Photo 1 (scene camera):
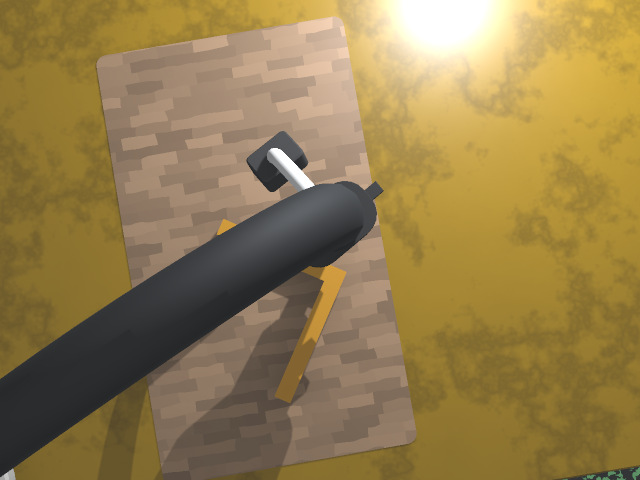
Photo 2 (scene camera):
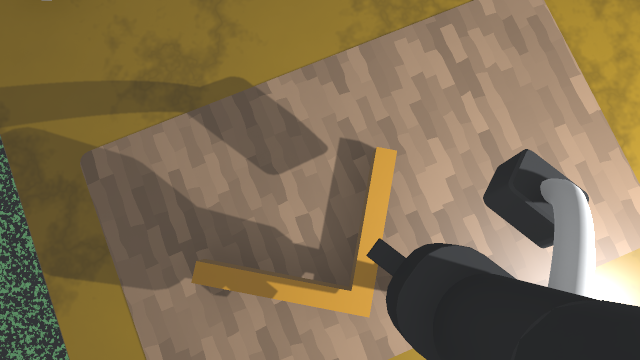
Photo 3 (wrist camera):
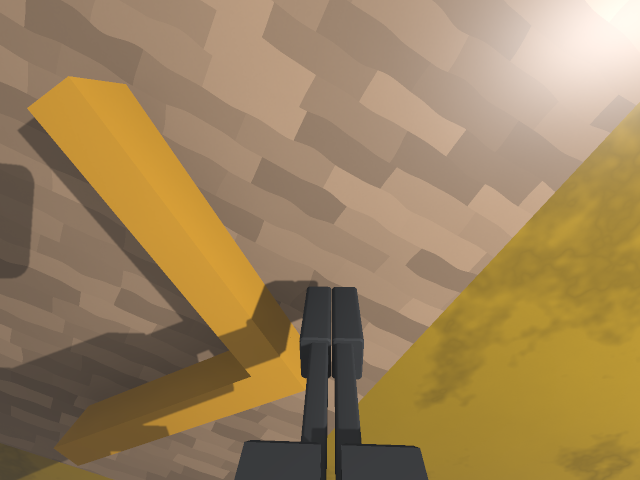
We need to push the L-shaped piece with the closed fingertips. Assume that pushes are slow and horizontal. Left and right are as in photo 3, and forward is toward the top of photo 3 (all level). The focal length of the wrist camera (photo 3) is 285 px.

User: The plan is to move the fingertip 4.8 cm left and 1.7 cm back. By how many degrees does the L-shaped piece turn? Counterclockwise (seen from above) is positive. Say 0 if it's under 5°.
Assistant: 0
